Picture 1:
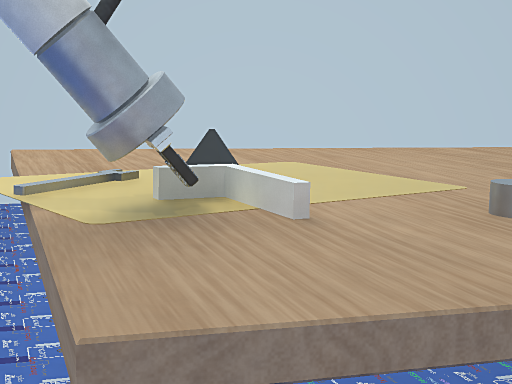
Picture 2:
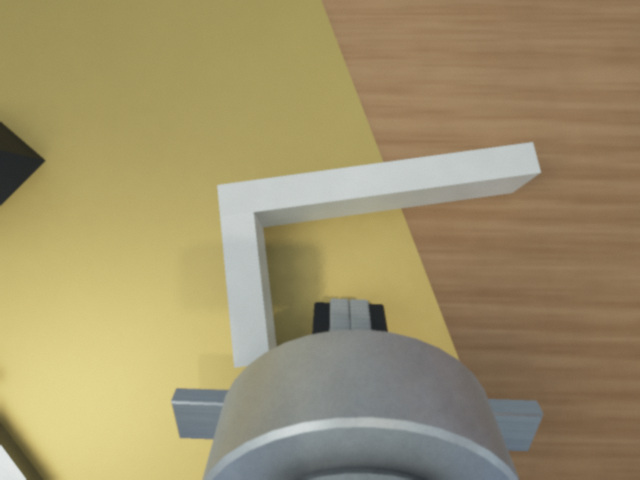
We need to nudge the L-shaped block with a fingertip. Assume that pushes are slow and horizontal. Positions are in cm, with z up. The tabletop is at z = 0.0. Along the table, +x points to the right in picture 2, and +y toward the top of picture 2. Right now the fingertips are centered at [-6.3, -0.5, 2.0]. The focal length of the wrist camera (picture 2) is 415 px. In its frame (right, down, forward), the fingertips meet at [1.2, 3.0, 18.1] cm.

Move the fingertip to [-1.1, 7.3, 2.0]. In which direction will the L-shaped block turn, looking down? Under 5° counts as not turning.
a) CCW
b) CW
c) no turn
a

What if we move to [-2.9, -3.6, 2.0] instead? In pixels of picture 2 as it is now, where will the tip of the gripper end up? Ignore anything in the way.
[430, 383]

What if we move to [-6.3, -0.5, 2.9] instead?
[349, 309]
